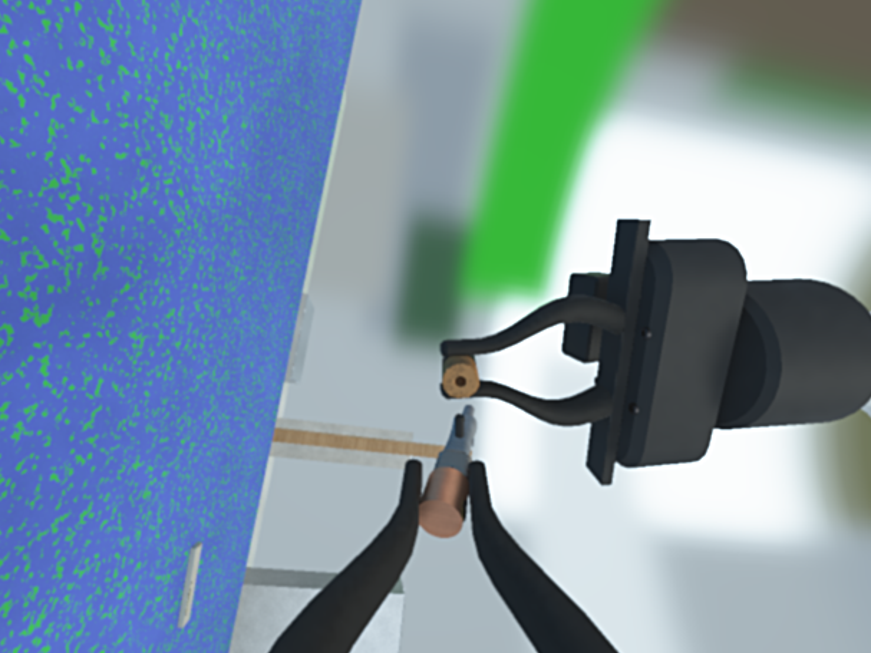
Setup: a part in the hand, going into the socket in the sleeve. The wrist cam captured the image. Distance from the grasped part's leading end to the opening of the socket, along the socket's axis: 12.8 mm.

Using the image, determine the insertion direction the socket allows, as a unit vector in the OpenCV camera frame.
[0.05, -0.29, 0.96]
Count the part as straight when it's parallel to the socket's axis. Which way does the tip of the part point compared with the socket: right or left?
Right
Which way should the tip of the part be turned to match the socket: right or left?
Left
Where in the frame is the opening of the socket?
(460, 381)
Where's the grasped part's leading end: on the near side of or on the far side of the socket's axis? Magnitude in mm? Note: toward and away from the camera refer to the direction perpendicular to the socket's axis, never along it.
5 mm to the far side
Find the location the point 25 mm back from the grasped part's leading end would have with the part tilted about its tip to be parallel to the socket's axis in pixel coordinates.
(474, 449)
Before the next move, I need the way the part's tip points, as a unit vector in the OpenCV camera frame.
[0.25, -0.32, 0.91]
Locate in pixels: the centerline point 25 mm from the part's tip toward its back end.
(457, 450)
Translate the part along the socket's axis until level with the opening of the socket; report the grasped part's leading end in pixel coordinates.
(467, 393)
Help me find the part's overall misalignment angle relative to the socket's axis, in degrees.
12
